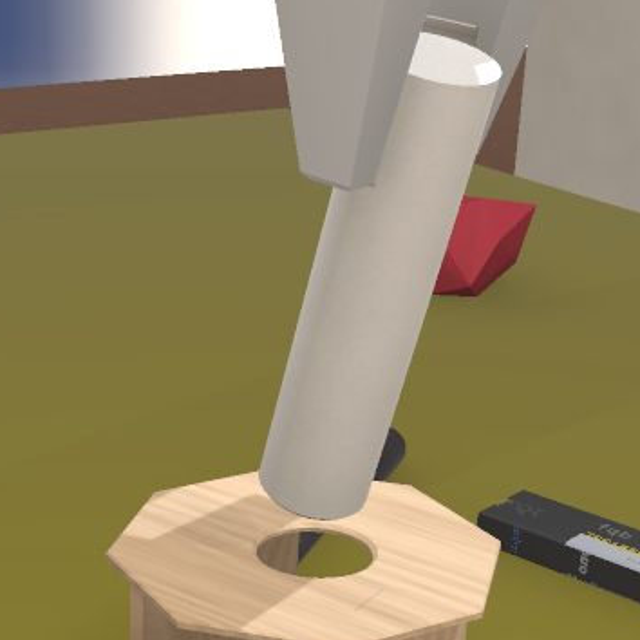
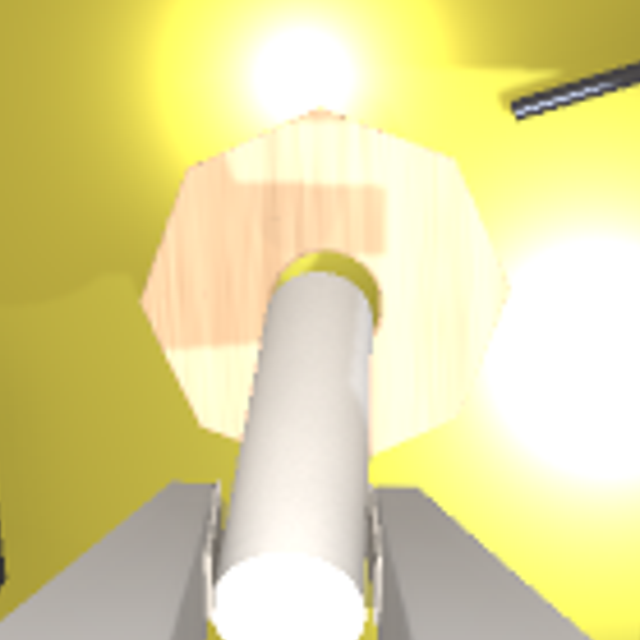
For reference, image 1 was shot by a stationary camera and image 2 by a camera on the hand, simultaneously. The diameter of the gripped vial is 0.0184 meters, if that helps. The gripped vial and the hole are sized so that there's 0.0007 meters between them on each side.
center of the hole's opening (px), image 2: [326, 306]
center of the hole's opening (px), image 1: [314, 549]
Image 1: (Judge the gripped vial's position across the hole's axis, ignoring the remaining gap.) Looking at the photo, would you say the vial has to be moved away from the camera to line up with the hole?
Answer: Yes
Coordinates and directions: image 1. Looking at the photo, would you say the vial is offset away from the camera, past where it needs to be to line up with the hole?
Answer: No
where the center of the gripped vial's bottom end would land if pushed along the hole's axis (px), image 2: [318, 305]
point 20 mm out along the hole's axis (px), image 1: [320, 440]
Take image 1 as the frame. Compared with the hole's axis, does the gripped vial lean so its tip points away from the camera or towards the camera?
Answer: away
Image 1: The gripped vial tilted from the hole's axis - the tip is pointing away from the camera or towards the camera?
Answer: away
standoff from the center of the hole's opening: 12 mm
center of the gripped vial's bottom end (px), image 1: [311, 488]
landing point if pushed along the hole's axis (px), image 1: [308, 551]
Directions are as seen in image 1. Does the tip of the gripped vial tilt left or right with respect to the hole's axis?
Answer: left
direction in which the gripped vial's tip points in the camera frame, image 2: [0.06, -0.44, 0.90]
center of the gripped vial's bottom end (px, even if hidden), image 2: [319, 317]
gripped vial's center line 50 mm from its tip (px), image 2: [301, 486]
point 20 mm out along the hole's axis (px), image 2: [328, 329]
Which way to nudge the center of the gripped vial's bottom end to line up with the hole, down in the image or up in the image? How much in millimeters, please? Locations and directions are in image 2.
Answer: 0 mm
